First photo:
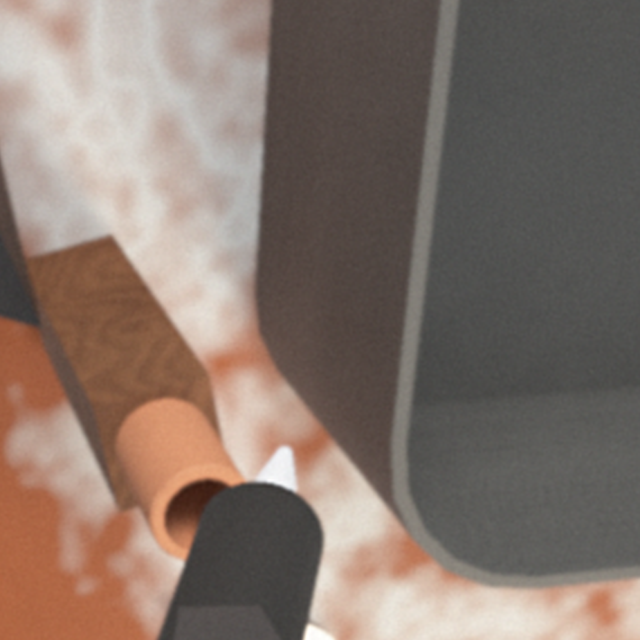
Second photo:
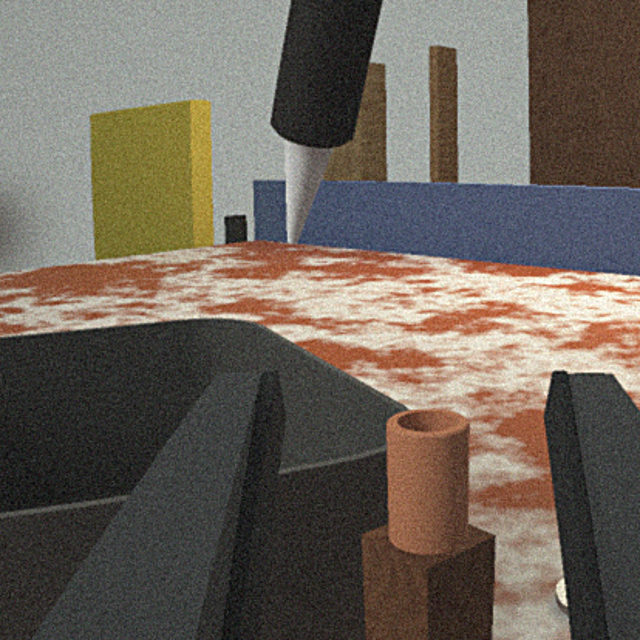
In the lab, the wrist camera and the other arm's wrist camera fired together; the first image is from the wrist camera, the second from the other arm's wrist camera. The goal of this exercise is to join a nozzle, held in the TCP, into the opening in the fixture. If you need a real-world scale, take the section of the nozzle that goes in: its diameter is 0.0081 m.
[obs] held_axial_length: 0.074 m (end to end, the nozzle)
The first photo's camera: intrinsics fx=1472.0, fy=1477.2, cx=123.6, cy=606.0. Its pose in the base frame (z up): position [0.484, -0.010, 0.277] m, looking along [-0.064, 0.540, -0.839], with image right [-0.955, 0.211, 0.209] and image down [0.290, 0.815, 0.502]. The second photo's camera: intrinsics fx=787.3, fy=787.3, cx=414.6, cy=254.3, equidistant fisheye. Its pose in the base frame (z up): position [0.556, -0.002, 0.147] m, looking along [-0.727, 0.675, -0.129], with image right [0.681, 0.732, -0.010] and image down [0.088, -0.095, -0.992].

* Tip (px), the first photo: (284, 453)
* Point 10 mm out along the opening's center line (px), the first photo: (221, 548)
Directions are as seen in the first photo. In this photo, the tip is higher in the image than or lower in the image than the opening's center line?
Higher
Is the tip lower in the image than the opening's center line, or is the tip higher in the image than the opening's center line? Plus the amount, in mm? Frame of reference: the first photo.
Higher, 25.6 mm
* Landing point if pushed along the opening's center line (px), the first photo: (205, 343)
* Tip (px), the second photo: (292, 241)
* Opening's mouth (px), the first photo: (203, 515)
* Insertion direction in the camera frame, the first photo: [-0.21, -0.50, 0.84]
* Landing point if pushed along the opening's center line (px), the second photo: (300, 447)
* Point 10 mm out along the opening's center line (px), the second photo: (427, 369)
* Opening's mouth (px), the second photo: (428, 421)
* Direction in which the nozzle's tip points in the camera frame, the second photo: [-0.22, 0.86, 0.46]
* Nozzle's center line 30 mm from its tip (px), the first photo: (246, 589)
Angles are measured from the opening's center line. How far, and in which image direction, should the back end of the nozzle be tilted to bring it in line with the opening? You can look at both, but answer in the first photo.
24° to the right
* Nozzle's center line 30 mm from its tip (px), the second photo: (324, 63)
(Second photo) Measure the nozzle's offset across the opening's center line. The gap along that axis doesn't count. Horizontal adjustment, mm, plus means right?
22.7 mm
